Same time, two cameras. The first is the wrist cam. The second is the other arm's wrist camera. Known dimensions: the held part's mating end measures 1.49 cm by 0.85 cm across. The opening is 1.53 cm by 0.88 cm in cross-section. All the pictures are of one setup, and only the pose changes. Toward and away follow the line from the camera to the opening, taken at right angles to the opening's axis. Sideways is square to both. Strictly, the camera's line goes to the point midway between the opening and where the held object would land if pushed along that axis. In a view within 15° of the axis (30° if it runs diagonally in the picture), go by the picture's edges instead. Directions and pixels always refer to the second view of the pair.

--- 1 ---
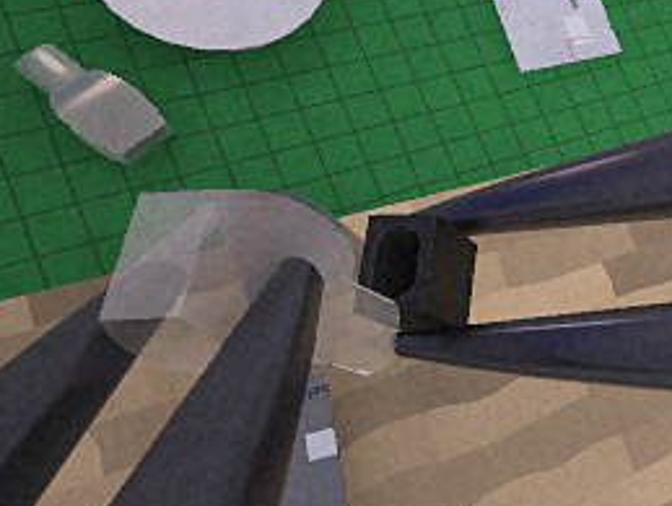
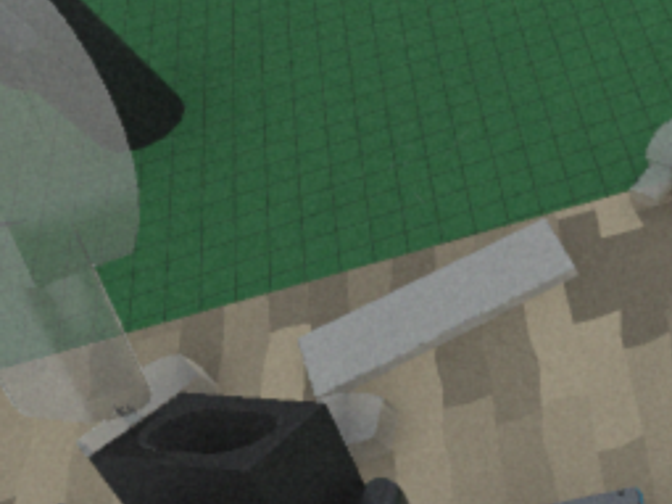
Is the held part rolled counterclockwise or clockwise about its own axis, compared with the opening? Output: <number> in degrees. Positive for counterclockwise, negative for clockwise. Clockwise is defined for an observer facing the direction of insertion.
0
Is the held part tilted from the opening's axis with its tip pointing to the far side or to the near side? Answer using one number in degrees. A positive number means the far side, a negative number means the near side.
-1
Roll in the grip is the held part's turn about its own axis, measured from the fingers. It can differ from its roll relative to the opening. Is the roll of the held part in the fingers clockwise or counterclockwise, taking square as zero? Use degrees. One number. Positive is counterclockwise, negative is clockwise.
0
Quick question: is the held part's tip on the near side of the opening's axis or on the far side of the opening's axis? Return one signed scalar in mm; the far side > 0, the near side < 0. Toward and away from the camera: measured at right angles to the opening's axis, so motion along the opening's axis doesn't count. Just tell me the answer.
12.6
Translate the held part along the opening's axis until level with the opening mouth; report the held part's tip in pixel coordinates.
x=97, y=418

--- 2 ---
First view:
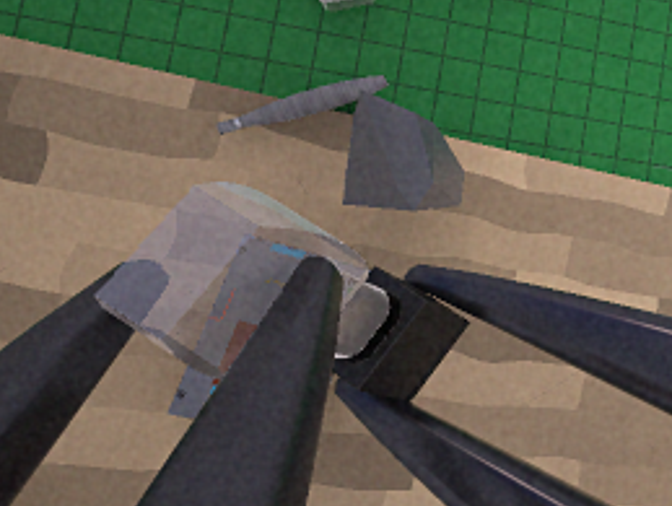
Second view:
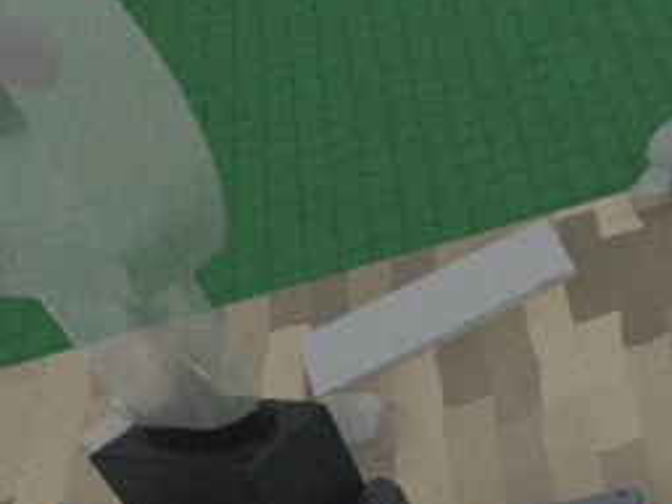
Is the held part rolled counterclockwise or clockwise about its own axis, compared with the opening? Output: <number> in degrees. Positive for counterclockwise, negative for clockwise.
1
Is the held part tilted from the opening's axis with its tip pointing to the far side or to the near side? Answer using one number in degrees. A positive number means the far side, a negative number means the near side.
2
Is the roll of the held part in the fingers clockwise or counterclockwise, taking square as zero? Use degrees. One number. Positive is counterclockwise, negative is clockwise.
-32
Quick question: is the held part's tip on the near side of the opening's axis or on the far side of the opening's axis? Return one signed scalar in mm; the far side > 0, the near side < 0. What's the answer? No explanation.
-0.1
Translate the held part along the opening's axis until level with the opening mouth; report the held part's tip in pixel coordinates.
x=211, y=427

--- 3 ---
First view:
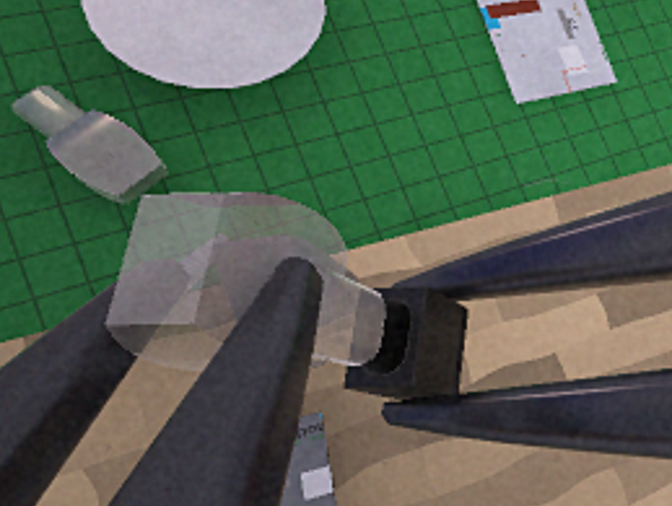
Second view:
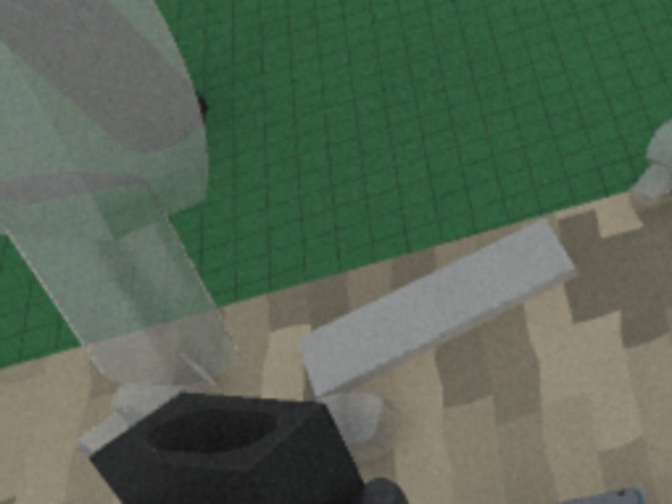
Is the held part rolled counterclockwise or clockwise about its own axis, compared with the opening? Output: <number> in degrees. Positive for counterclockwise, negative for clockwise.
0
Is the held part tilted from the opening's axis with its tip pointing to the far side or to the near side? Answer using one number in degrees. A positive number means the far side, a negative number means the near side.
0
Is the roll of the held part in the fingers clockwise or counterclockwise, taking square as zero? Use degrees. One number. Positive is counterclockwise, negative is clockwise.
0
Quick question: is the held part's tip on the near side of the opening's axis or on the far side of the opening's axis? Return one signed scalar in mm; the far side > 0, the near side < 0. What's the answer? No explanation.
0.0
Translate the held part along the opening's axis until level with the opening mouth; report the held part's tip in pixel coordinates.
x=211, y=426
